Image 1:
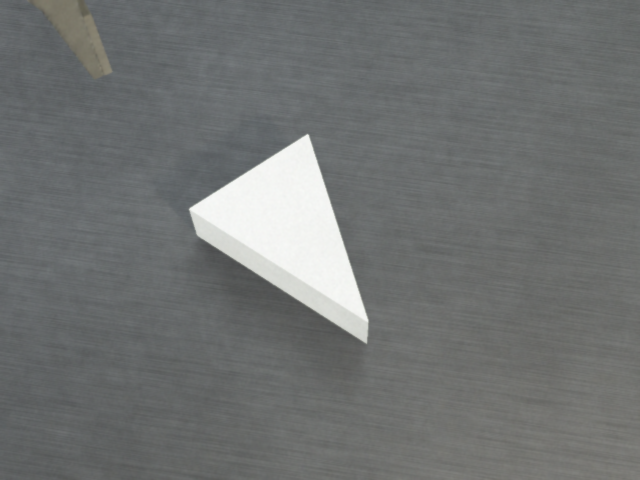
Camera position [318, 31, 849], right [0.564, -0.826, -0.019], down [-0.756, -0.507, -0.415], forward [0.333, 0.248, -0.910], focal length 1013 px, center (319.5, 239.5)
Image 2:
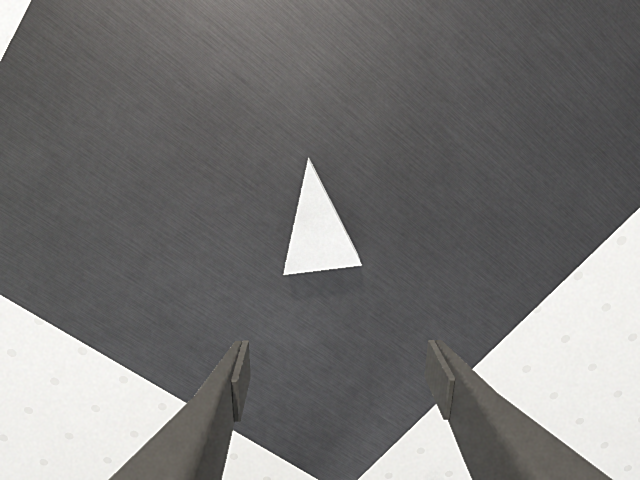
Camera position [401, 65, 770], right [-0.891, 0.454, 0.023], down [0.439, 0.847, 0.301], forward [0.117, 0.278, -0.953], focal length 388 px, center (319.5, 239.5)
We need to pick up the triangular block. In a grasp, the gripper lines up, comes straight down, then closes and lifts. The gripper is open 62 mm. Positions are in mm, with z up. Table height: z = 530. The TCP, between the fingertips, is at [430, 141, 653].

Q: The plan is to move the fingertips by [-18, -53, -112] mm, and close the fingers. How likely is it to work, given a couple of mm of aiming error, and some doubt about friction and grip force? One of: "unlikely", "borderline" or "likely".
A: likely
